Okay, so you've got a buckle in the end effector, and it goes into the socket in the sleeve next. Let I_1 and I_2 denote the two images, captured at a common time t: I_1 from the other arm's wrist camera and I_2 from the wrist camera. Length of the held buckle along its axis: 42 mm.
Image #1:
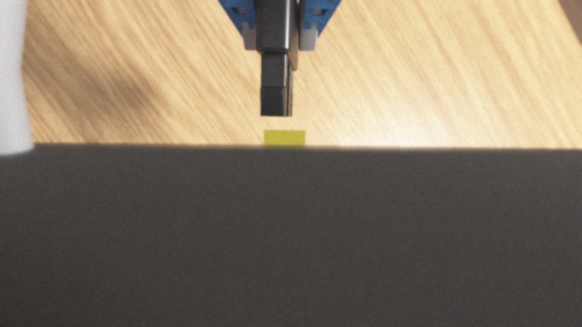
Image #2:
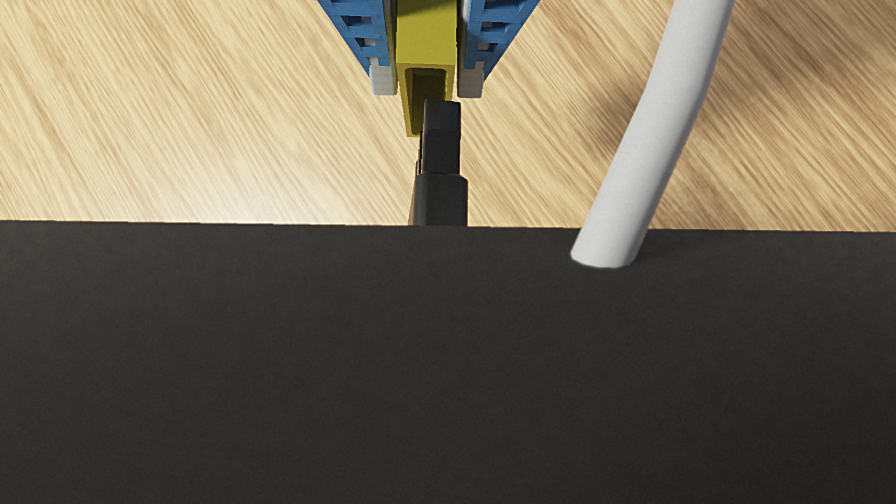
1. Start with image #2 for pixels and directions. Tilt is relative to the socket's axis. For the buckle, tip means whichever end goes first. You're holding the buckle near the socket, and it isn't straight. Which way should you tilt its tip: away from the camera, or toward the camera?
toward
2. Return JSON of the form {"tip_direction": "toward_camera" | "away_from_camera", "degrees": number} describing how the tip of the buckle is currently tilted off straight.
{"tip_direction": "away_from_camera", "degrees": 9}
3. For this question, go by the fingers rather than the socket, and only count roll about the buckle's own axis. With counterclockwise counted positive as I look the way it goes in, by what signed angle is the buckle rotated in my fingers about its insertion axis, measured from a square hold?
-6°
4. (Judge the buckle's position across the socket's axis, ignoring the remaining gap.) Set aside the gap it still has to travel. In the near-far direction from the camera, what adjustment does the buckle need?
Move it nearer the camera.
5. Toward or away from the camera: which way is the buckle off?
Away from the camera
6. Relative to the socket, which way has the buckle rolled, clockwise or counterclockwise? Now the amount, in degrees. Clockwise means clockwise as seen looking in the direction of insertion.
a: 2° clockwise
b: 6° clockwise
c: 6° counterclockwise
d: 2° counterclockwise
b
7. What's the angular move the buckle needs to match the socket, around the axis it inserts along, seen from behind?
6 degrees counterclockwise
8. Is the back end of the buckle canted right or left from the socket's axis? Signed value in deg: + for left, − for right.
1
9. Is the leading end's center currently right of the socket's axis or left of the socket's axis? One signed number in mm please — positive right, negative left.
2.3
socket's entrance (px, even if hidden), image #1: [284, 136]
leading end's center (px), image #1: [278, 116]
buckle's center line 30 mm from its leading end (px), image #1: [280, 30]
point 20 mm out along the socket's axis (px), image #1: [285, 81]
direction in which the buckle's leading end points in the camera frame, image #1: [-0.03, 0.98, 0.18]
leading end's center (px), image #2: [435, 138]
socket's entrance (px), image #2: [426, 107]
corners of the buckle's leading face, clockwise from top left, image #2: [425, 98], [461, 102], [442, 168], [415, 166]
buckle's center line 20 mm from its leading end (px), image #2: [432, 212]
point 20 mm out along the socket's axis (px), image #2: [425, 185]
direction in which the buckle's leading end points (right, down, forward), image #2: [0.02, -0.96, 0.27]
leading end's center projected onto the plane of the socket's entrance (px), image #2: [435, 110]
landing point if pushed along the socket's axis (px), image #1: [278, 136]
